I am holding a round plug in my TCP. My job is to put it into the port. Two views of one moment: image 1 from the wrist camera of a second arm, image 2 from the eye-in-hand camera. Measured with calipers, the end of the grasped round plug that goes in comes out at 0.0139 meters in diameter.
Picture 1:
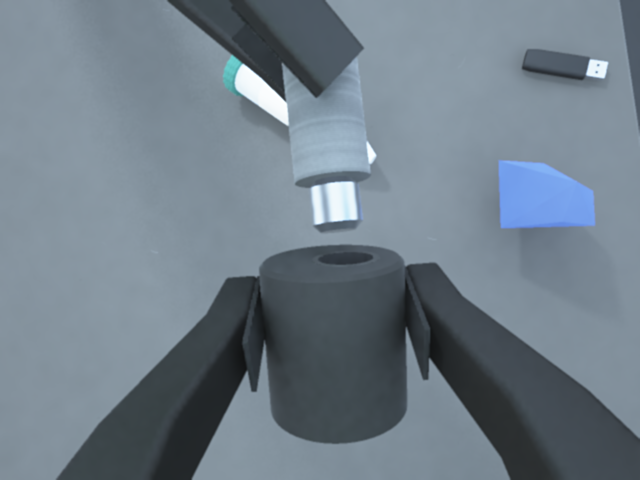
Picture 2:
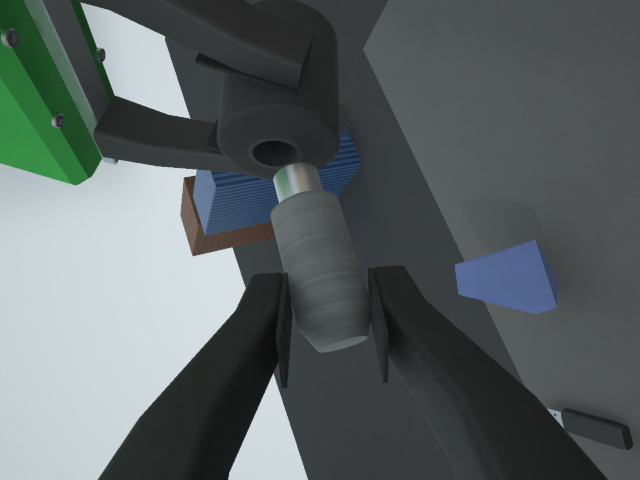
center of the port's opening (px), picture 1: (345,258)
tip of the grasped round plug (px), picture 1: (338,230)
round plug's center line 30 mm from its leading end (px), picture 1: (326,123)
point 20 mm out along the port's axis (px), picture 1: (342,181)
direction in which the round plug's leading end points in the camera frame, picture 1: [0.11, 0.99, -0.06]
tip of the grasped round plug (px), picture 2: (293,170)
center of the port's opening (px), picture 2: (275,154)
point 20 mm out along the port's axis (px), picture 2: (273,210)
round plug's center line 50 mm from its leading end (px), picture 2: (337,325)
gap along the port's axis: 6 mm
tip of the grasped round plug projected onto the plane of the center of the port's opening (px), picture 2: (294,153)
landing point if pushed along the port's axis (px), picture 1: (339,253)
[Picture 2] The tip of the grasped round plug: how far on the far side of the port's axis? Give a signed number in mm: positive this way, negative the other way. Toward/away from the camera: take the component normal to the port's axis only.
-1
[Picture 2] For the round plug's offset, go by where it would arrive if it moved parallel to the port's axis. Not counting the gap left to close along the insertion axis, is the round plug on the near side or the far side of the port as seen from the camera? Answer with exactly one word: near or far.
near
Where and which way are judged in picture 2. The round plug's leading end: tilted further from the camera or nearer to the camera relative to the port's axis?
further
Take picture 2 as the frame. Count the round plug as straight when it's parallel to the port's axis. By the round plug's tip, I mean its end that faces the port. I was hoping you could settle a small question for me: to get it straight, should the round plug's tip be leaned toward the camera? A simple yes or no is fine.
Yes
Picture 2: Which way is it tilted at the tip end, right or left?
left
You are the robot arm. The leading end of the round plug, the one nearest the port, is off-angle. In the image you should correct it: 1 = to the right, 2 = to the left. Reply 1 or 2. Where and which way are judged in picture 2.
1
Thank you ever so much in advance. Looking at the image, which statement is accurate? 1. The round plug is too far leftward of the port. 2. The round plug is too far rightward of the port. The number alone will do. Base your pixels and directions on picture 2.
2
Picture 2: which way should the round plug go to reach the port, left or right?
left
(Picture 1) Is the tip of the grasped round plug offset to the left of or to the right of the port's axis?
left
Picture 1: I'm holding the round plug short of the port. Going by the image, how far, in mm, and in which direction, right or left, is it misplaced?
2 mm, left
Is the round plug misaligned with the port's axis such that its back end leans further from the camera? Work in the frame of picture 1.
yes
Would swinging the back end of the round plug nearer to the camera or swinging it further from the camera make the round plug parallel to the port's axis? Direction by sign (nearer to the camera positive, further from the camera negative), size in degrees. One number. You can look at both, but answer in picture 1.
14.2
